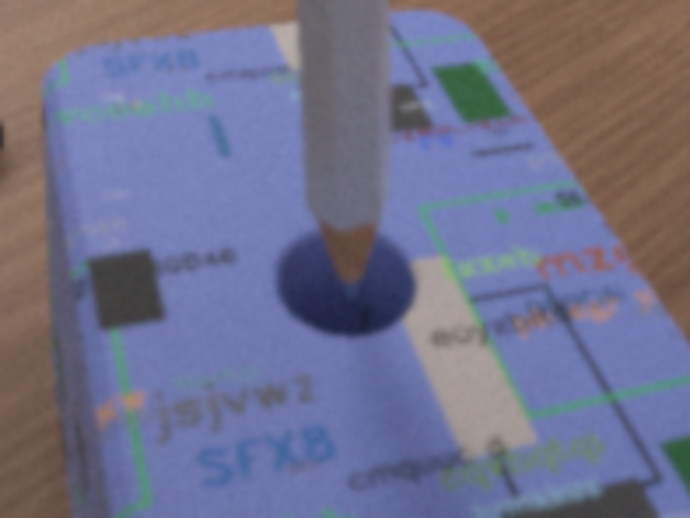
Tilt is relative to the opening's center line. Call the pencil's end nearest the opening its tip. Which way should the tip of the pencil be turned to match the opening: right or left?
Left
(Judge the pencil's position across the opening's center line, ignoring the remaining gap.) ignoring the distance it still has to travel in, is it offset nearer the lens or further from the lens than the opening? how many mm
nearer the lens, 3.2 mm
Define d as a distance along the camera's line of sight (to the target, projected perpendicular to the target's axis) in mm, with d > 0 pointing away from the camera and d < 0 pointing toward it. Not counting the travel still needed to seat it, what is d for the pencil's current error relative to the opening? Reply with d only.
-3.2
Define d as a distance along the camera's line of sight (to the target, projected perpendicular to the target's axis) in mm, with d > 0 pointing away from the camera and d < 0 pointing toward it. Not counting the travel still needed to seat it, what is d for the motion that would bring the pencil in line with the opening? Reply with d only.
3.2
